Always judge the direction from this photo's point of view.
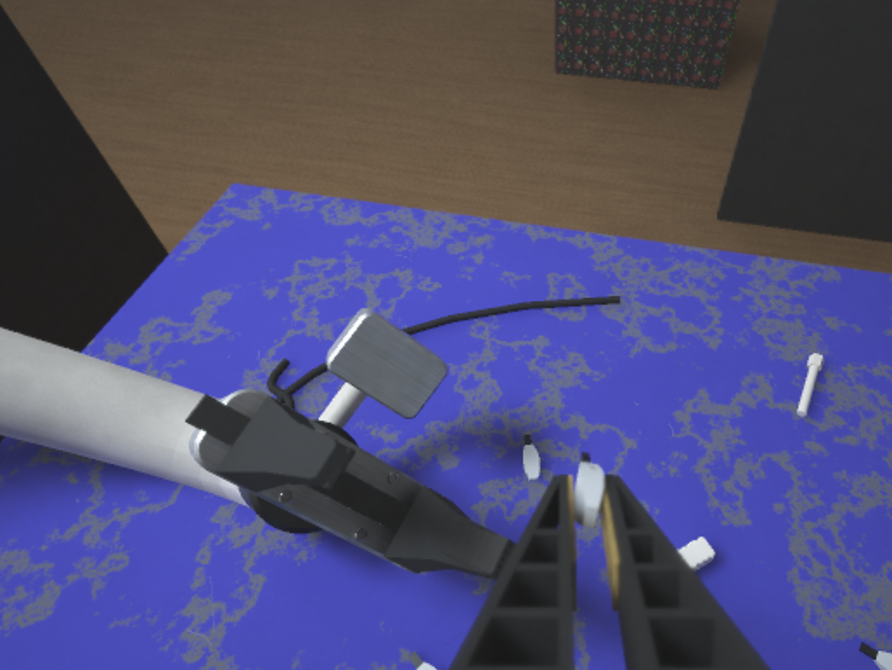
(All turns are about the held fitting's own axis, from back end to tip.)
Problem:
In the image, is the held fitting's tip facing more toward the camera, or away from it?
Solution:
Away

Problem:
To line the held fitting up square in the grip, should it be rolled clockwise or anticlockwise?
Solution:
Anticlockwise
